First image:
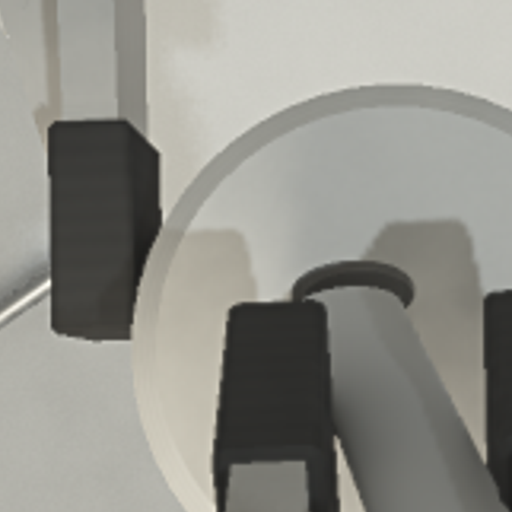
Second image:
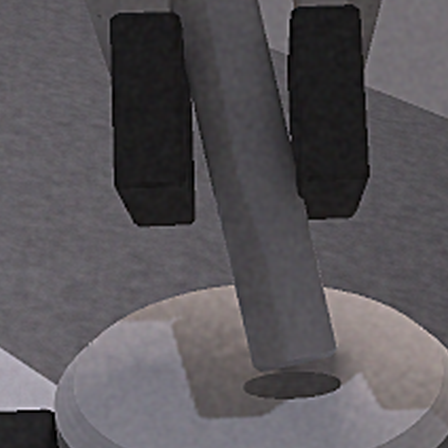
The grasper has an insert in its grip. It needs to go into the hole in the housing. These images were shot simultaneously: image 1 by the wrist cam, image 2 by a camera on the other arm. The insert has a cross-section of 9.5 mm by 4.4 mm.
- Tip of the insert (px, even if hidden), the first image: [346, 307]
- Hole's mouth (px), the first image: [353, 293]
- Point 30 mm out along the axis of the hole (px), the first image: [341, 273]
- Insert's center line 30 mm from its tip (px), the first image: [416, 466]
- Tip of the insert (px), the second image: [296, 363]
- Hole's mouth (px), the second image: [292, 385]
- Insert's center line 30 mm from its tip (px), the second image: [236, 98]
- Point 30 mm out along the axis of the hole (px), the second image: [284, 127]
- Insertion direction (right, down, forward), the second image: [0.03, 0.90, 0.44]
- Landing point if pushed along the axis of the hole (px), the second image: [296, 378]
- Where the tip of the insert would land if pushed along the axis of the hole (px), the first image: [347, 308]
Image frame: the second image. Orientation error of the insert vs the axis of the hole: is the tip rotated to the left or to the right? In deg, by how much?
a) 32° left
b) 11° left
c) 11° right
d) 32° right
c
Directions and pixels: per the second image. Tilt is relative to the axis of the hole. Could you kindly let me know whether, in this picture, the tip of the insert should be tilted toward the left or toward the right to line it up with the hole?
The tip should be tilted toward the left.
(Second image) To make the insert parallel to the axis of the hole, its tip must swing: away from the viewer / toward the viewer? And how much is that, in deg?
Away, 25°
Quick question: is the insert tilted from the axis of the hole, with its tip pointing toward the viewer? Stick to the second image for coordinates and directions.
Yes
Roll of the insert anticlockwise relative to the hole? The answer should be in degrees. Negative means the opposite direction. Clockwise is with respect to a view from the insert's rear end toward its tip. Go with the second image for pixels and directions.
0
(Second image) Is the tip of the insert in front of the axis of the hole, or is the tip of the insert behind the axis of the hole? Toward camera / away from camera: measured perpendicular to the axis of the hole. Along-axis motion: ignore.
Behind
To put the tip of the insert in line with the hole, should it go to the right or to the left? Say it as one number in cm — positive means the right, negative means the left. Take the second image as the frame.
-0.05
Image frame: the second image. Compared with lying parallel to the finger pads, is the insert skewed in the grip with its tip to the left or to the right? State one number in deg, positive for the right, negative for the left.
10
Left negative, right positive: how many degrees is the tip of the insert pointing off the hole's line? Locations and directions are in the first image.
-12°
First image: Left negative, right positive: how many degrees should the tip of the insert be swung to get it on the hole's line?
12°
